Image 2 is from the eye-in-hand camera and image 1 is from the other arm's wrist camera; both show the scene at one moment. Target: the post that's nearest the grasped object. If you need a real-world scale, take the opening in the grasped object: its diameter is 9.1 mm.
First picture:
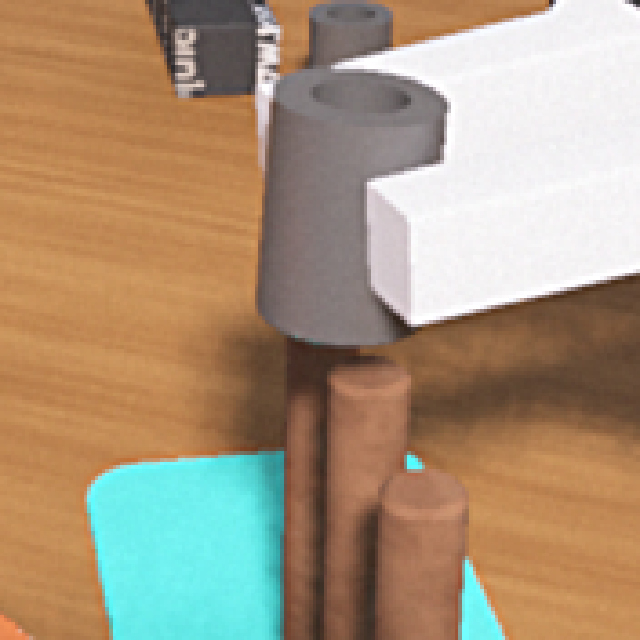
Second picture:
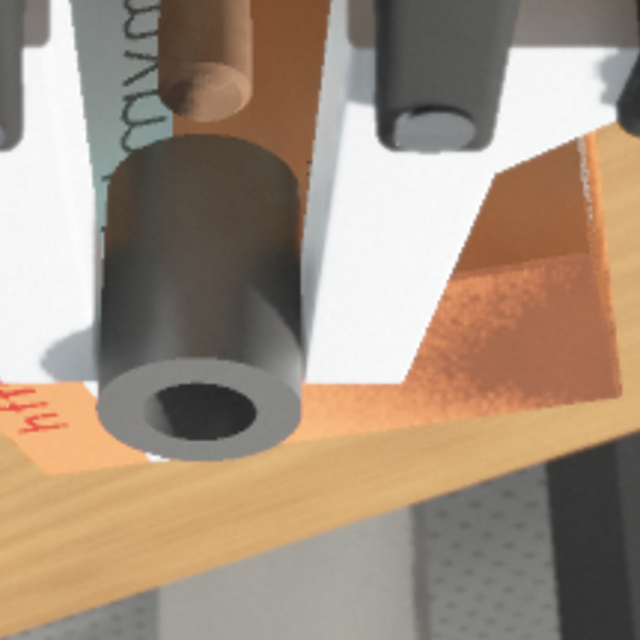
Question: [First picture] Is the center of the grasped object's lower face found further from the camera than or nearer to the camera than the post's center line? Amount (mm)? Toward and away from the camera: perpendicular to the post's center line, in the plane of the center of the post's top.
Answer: 1 mm nearer
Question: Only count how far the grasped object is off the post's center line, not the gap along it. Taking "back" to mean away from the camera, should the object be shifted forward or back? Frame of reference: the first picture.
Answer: back
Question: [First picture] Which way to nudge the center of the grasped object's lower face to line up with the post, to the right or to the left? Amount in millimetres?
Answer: 3 mm right
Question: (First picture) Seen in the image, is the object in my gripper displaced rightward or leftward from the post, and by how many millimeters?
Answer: Leftward, 3 mm
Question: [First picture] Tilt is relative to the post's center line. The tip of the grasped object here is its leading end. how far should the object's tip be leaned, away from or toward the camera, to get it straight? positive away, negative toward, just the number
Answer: +2.8°
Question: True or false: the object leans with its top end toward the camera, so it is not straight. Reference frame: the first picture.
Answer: False
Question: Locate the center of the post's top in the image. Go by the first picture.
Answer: [369, 371]
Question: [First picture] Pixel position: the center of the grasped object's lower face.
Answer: [340, 309]
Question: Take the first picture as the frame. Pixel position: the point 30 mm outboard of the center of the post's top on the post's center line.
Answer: [379, 80]
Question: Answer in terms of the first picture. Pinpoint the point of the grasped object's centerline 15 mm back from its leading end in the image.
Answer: [354, 161]
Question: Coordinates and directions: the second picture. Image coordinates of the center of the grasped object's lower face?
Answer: [203, 193]
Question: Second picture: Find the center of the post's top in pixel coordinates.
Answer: [204, 98]
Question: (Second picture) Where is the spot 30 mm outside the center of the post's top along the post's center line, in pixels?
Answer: [204, 420]
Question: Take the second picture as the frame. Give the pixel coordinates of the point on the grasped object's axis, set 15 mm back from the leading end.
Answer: [200, 344]
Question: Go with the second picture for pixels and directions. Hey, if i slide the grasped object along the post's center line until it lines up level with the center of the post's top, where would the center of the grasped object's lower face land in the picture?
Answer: [203, 121]
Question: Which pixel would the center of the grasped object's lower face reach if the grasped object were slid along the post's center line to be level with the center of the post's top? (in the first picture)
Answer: [338, 377]
